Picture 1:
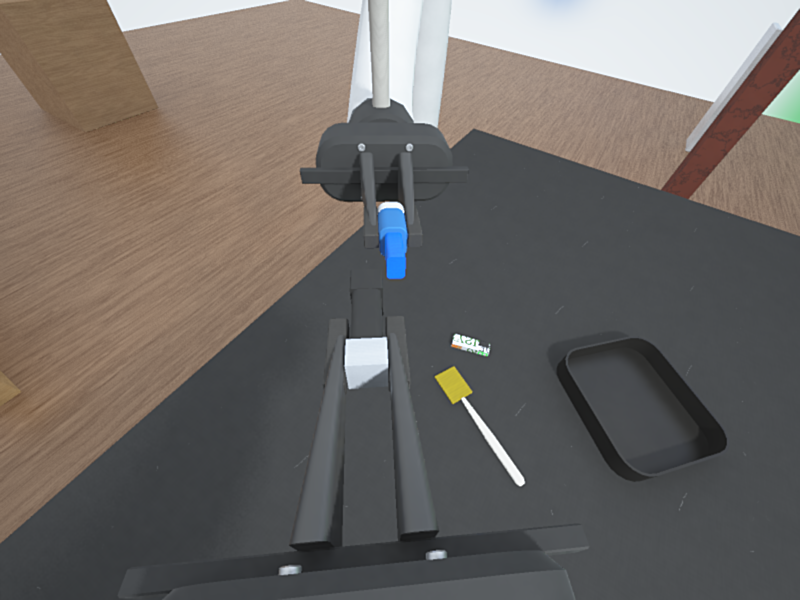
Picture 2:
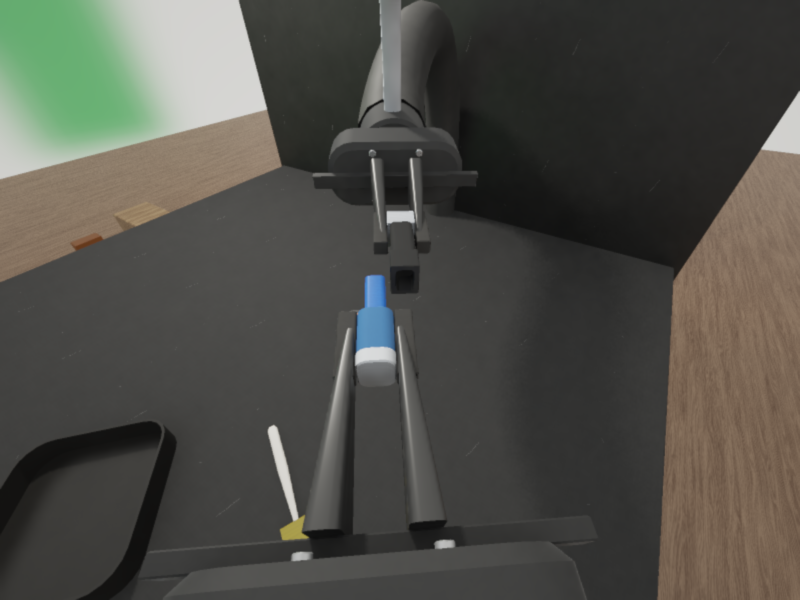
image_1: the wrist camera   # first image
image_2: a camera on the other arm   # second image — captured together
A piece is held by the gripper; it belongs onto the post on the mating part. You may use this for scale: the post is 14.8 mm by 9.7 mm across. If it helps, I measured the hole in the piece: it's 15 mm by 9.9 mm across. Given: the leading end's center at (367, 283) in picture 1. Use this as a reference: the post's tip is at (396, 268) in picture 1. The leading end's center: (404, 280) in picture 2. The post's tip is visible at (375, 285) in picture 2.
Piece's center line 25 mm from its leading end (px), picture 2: (402, 251)
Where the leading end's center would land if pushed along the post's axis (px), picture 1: (366, 274)
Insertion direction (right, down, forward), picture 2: [0.07, 0.74, -0.67]

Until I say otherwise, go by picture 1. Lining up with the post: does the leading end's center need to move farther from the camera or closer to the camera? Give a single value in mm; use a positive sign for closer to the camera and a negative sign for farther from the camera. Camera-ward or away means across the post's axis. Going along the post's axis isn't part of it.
4

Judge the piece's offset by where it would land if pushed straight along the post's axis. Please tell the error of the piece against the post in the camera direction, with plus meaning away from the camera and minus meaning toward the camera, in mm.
+4 mm
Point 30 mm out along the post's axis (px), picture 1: (400, 309)

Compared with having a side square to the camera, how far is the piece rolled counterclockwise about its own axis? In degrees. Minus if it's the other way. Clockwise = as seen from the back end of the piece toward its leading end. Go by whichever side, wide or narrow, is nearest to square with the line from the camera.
3

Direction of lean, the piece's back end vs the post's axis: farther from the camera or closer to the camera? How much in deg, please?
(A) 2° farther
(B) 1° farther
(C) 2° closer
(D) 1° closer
A

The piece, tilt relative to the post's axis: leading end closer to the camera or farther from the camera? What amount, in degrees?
2° closer
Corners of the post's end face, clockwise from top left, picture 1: (386, 257), (405, 256), (404, 278), (387, 278)
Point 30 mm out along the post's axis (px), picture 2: (375, 247)

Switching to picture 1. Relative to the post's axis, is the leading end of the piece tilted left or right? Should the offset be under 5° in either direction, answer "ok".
ok

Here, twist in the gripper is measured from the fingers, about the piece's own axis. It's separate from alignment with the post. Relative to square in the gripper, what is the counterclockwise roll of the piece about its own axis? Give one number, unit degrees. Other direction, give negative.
0
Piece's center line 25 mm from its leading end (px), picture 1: (367, 321)
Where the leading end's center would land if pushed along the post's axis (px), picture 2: (405, 290)

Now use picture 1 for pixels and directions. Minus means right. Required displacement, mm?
-16 mm

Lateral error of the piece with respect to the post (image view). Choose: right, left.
Left
